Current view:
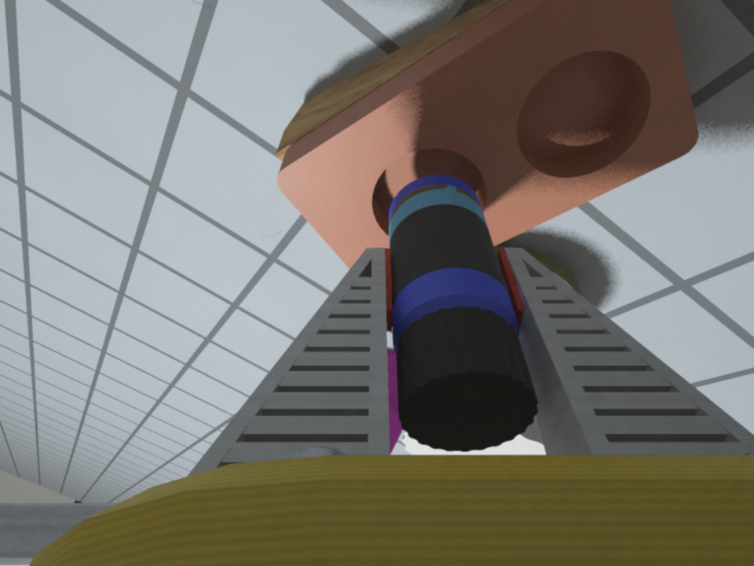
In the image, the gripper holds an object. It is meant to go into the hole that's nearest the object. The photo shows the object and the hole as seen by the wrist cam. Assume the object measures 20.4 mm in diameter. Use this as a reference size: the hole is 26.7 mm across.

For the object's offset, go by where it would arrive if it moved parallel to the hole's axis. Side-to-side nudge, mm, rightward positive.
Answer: -0.7 mm
